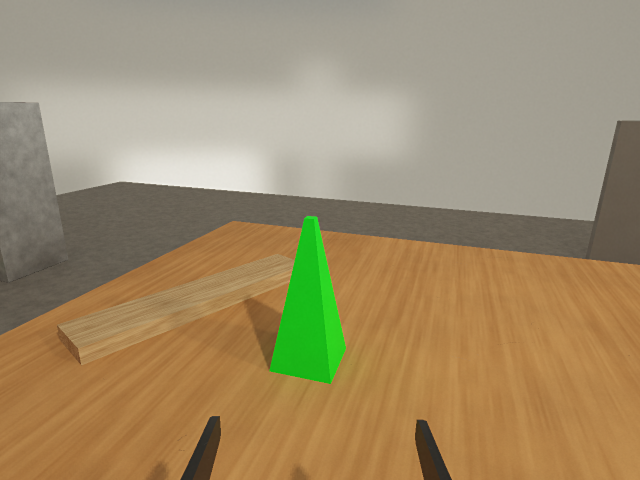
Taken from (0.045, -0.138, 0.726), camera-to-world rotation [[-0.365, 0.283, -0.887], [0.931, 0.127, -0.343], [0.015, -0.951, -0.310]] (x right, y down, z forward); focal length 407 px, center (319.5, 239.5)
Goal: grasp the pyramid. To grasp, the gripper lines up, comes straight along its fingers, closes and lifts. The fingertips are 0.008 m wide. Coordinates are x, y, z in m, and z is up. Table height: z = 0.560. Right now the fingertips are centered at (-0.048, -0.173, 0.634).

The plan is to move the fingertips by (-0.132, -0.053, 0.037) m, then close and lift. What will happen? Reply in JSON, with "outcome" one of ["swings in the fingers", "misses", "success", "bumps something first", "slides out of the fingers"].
{"outcome": "misses"}

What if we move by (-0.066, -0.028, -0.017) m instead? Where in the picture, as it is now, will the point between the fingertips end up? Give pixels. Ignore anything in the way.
(314, 345)

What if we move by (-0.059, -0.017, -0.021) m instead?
(330, 365)

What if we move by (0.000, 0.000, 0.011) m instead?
(318, 396)
